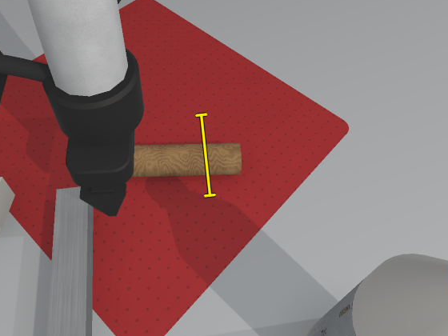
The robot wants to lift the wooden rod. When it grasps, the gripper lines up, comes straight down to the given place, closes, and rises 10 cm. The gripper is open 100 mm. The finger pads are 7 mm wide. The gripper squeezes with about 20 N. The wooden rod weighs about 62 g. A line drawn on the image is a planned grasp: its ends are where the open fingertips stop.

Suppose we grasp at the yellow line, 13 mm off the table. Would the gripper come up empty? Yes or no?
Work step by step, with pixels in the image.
Open fingertips: (201, 114) and (209, 195)
Way in: clear.
The fingers overlap it by 19 mm from their tips.
Width at the pads: 32 mm
Once gripped, the pads press on it head-on.
Weight: about 62 g
Center of mass: (176, 160), 30 mm horizontally from the middle of where it's gripped
The pads can hold that.
Answer: No
